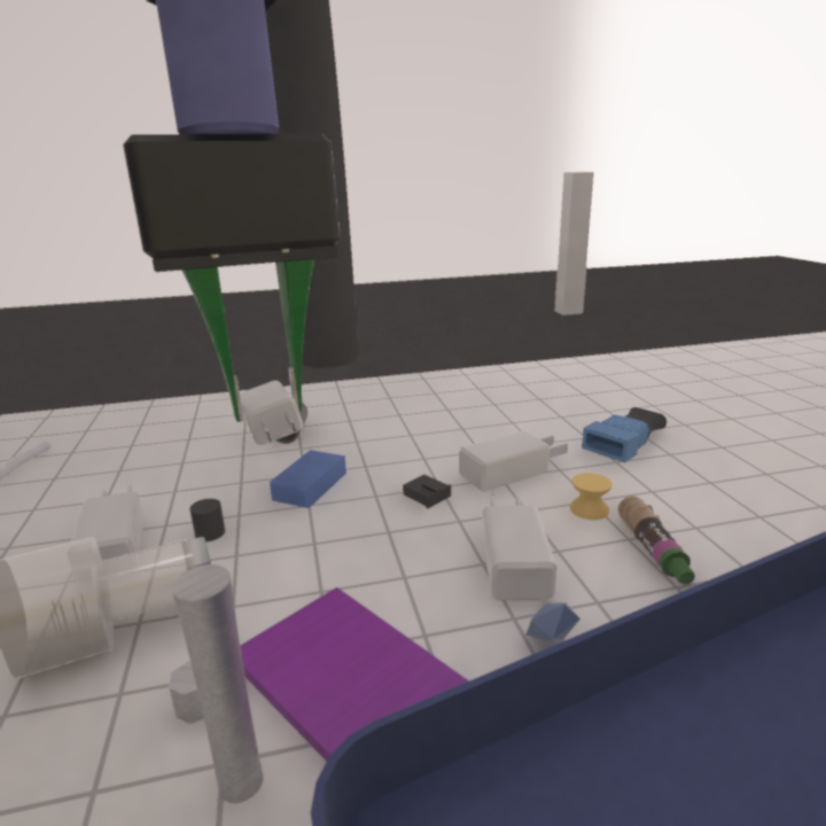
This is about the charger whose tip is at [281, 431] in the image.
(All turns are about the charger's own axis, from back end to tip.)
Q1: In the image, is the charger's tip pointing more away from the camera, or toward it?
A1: Toward

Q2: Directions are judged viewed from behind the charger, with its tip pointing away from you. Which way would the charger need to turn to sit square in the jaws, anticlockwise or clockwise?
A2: Anticlockwise

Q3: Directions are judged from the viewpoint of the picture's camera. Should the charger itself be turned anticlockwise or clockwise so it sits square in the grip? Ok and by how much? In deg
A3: Clockwise, 12°
